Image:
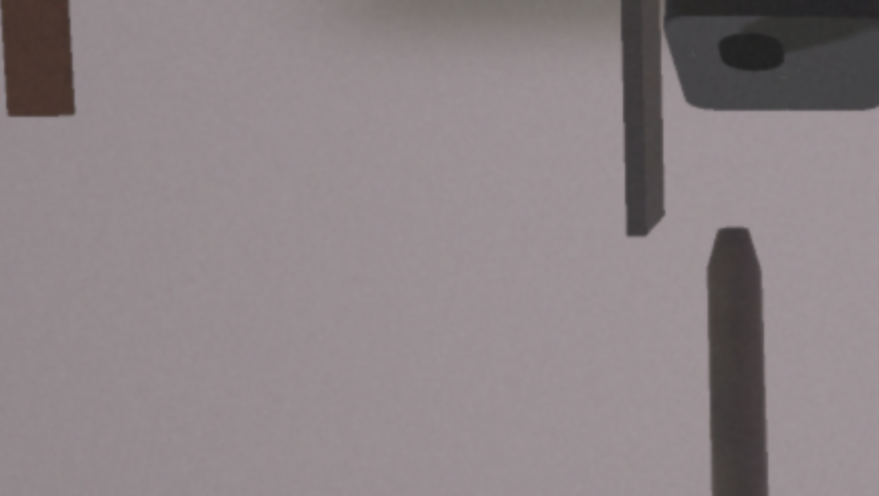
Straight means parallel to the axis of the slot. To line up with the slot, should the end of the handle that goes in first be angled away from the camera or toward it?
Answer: away
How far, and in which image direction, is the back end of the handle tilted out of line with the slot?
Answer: 3° to the right
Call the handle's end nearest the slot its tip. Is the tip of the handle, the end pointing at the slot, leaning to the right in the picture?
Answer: No
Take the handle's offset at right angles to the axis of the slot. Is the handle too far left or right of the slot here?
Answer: left
